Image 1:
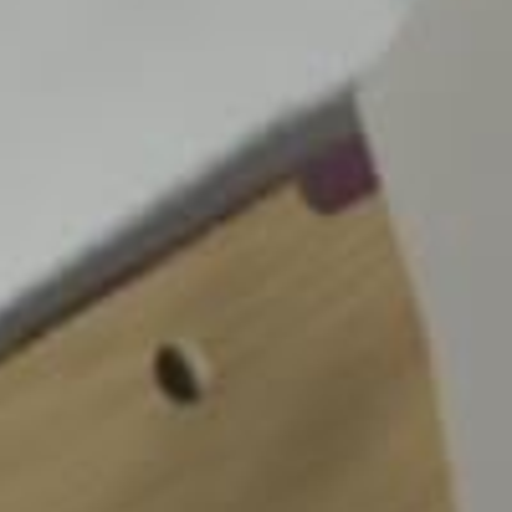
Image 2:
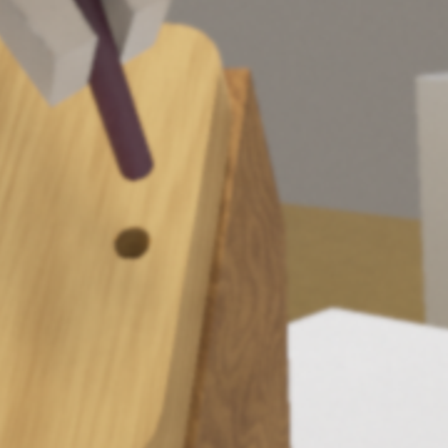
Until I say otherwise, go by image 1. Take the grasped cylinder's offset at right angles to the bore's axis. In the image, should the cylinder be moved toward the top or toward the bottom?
Bottom
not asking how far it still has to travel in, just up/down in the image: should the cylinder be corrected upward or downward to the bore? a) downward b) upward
a
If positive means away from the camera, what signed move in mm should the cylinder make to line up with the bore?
-4 mm
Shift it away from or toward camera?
Toward
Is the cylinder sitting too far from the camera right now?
Yes
